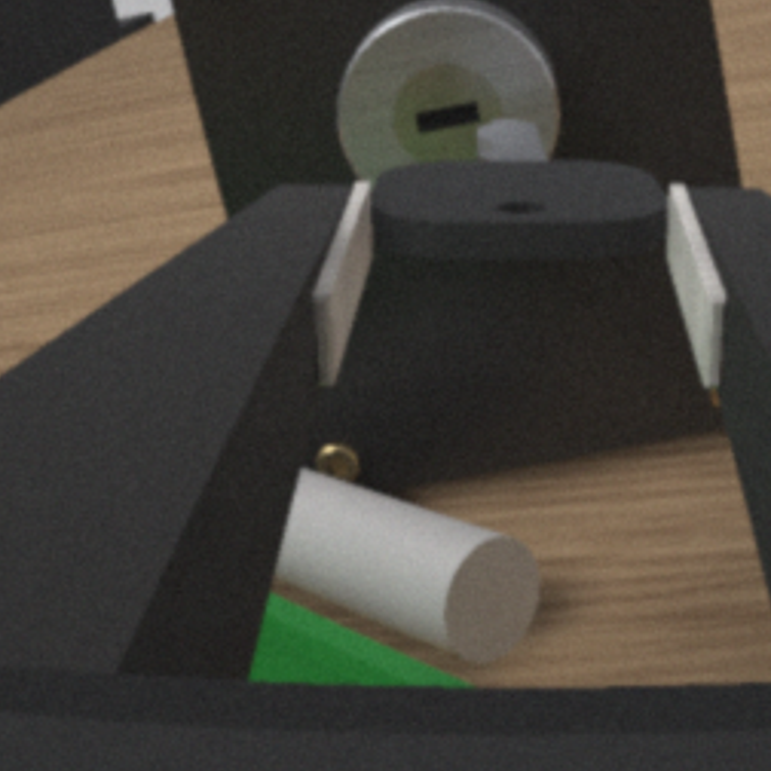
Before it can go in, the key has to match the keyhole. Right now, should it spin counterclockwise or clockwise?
counterclockwise
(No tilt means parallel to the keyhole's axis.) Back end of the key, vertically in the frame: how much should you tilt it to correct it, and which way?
4°, down
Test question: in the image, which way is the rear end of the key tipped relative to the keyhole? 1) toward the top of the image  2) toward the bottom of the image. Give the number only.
1
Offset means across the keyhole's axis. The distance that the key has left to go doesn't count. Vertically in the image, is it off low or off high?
High
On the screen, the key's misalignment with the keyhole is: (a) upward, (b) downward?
(a) upward
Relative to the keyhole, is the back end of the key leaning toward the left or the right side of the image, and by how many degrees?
Toward the right side, 3 degrees
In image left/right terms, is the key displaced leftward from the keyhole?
No
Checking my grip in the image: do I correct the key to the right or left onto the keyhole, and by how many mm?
Left, 6.4 mm
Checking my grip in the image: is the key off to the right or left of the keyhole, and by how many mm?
Right, 6.4 mm
